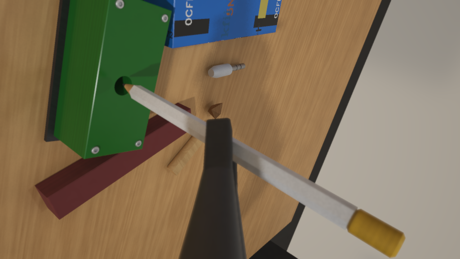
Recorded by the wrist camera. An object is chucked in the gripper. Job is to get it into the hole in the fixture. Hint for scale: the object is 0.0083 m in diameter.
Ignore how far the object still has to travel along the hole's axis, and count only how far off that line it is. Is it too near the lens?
Yes
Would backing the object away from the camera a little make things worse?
No
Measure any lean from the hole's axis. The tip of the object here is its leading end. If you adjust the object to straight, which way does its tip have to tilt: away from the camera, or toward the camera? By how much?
Toward the camera, 4 degrees
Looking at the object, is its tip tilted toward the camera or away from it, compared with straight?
away
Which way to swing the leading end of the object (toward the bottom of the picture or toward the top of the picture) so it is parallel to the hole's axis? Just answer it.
Down
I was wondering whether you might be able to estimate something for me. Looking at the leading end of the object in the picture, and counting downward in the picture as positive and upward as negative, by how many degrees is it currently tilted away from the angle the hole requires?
-3°
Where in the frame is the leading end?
x=123, y=84
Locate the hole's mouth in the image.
x=123, y=85
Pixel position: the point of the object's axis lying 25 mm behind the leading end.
x=150, y=100
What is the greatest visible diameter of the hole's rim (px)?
20
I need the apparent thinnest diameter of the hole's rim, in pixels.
17
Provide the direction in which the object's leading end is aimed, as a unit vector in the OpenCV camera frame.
[-0.74, -0.40, 0.53]
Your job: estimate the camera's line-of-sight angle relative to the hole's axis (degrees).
40
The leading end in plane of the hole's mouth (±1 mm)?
No
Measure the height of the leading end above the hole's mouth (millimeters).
7.8
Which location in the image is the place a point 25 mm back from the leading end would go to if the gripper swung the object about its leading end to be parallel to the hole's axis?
x=153, y=99
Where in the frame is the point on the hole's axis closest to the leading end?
x=131, y=90
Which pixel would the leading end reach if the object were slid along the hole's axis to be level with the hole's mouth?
x=114, y=80
